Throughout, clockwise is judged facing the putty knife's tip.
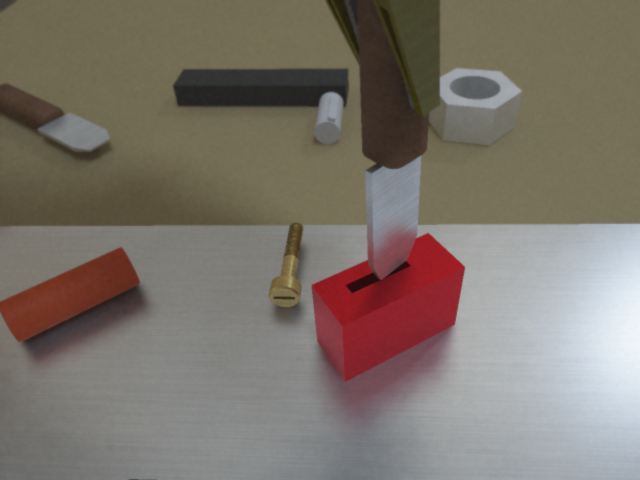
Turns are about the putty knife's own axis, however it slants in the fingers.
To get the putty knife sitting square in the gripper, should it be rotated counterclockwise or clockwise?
counterclockwise

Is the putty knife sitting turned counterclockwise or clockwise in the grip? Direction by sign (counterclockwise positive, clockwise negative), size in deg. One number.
-15
